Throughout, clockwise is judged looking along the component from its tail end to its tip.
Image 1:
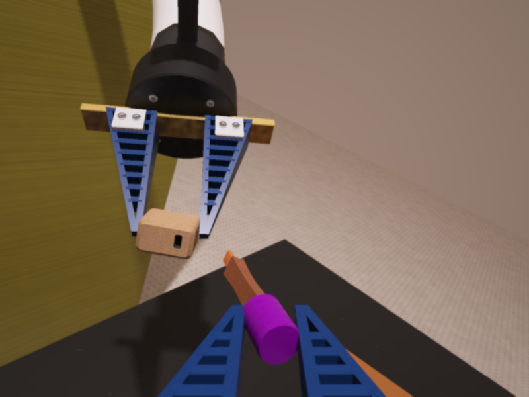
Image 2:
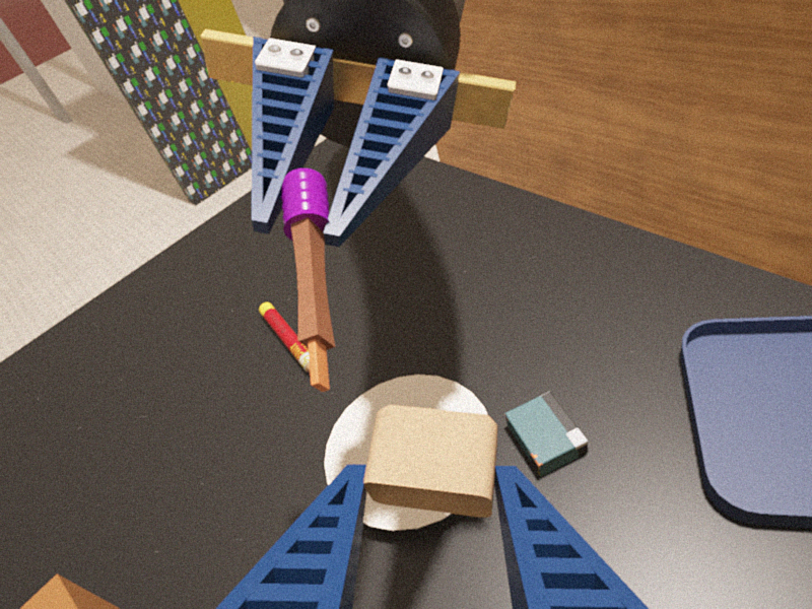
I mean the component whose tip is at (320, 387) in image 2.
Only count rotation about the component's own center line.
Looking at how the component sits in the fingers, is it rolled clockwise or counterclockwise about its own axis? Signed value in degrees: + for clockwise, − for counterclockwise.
28
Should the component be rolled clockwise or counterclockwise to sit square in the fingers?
Counterclockwise
